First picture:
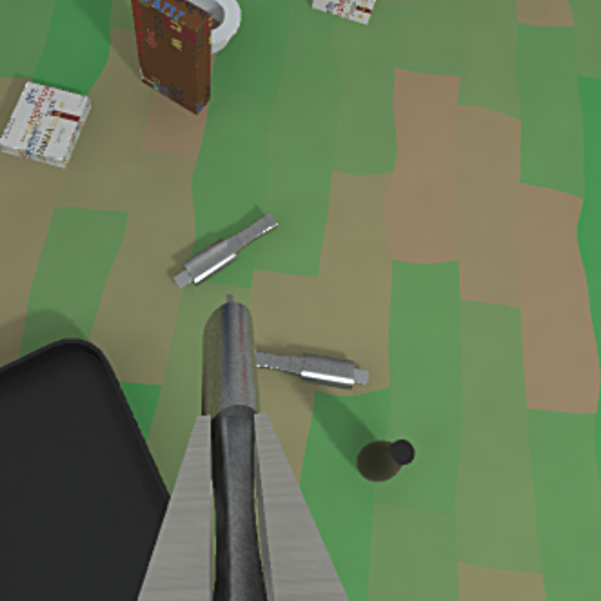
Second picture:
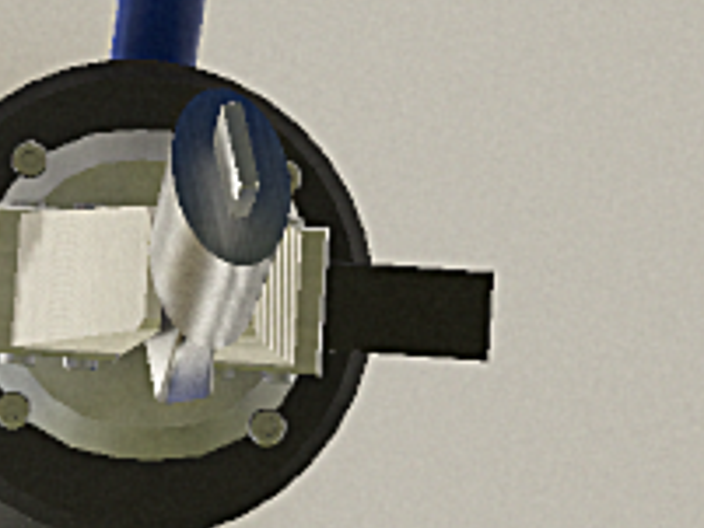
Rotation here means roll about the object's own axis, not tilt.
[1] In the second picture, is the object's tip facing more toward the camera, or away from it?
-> Toward
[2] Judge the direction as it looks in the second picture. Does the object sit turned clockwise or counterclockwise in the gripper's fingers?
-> Counterclockwise
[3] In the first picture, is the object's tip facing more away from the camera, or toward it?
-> Away
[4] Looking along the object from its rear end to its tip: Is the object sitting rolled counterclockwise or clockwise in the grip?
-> Clockwise
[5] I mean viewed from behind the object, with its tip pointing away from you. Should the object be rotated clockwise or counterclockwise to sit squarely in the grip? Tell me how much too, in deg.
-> 14° counterclockwise
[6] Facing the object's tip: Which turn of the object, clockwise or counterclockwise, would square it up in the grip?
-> Clockwise
